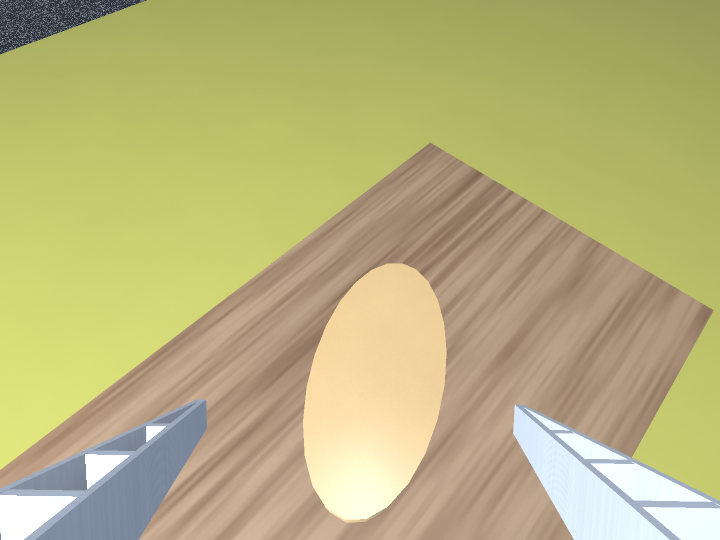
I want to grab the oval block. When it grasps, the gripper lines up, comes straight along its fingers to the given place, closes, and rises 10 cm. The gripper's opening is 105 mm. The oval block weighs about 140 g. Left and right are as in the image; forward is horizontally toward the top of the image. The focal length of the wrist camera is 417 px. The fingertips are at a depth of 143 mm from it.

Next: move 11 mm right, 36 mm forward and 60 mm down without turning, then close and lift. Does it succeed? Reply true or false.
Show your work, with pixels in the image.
Open fingertips: [277, 372] and [483, 375]
Their height above the table: 11 mm
Way in: clear.
The fingers overlap it by 22 mm from their tips.
Width at the pads: 66 mm
Once gripped, the pads press on it head-on.
Weight: about 140 g
Center of mass: [377, 378]
The pads can hold that.
Answer: true

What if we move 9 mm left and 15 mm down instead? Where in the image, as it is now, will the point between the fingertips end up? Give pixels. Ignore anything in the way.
[334, 427]

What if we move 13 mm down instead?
[359, 425]
